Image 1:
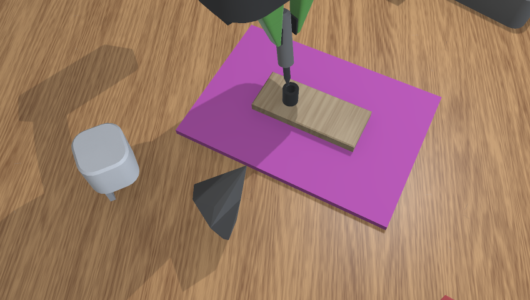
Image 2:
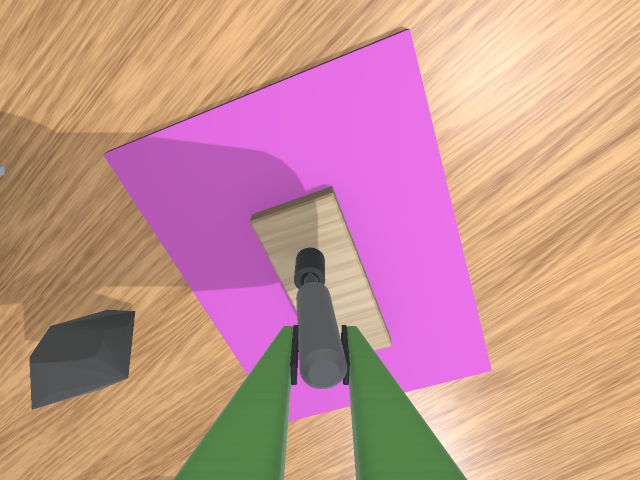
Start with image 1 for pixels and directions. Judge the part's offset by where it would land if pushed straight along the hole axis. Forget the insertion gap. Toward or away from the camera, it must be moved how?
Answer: Toward the camera
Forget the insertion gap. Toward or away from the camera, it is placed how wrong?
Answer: Too far away from the camera
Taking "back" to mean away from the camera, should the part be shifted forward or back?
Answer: forward
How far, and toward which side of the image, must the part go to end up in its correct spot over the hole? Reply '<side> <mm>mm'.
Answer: right 2mm
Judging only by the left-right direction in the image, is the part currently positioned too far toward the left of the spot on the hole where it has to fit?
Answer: Yes
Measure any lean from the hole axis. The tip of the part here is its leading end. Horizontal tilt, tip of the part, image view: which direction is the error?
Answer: Right
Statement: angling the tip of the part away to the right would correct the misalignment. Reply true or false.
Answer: false
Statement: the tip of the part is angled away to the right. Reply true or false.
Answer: true
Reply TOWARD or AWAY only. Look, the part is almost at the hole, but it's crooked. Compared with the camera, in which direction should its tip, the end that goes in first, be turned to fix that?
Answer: AWAY
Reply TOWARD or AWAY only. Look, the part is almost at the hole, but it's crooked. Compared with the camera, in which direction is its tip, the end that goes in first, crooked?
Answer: TOWARD
